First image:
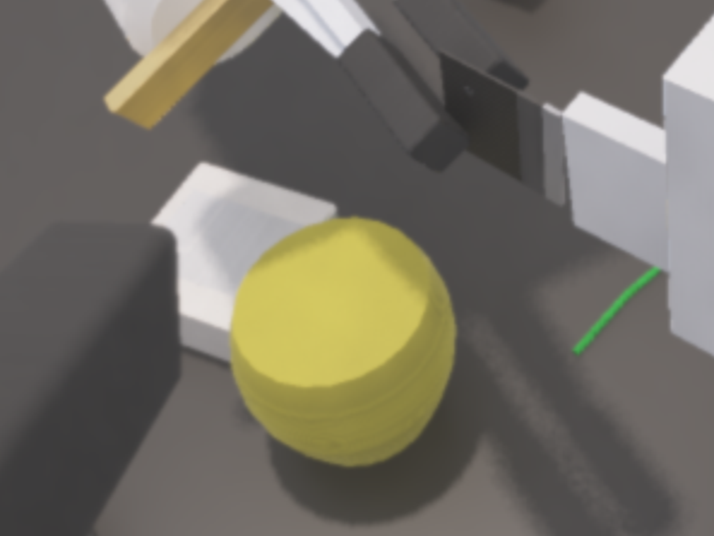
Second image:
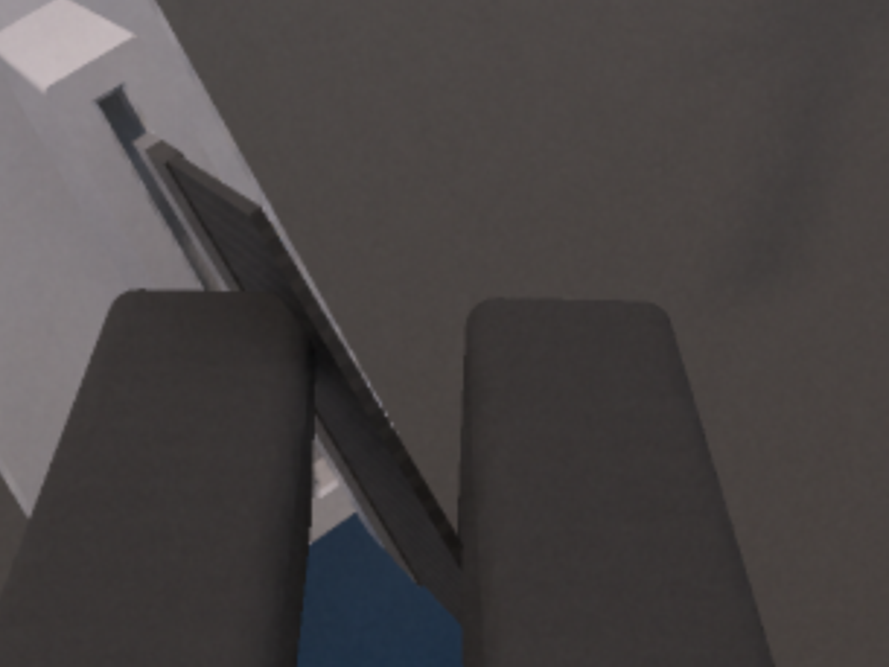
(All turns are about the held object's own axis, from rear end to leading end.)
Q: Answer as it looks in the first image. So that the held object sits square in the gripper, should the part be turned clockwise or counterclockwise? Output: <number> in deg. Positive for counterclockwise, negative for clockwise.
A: 33

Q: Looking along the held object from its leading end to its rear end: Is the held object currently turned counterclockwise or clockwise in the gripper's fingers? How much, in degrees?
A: 33 degrees clockwise

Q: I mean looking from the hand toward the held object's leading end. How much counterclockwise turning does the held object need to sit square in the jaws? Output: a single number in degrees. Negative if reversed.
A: -33

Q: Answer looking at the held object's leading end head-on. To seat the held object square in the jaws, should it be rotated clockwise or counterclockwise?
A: Counterclockwise
